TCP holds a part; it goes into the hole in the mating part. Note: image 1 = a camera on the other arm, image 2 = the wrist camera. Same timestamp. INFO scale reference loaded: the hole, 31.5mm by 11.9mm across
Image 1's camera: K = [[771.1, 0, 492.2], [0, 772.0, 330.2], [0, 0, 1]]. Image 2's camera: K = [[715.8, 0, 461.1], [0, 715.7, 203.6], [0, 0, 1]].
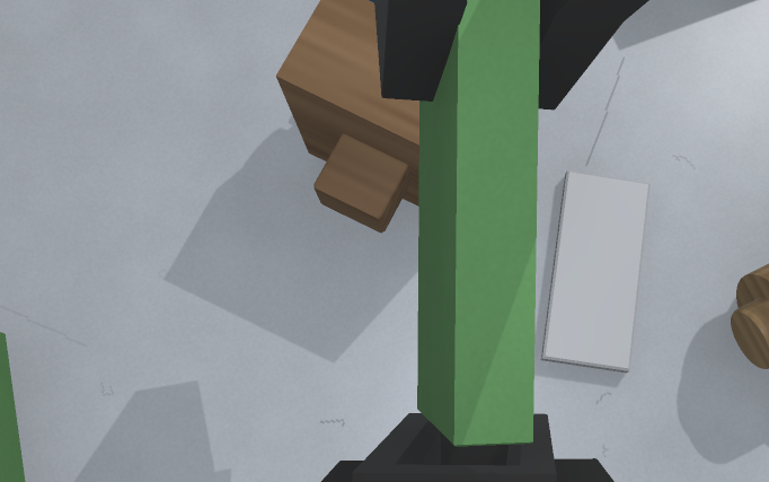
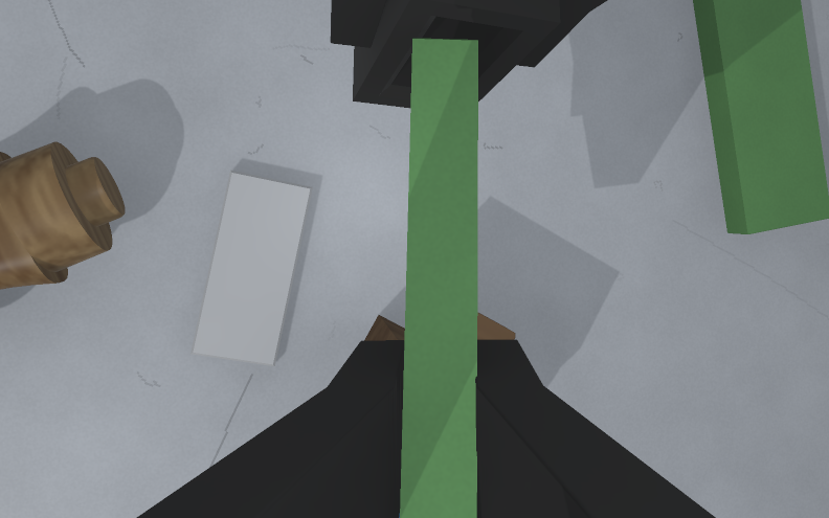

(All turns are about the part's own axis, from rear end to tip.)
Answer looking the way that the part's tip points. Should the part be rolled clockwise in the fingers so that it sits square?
No

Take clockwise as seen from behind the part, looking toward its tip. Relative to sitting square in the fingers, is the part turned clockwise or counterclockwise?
Clockwise

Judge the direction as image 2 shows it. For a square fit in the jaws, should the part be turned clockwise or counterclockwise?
Counterclockwise
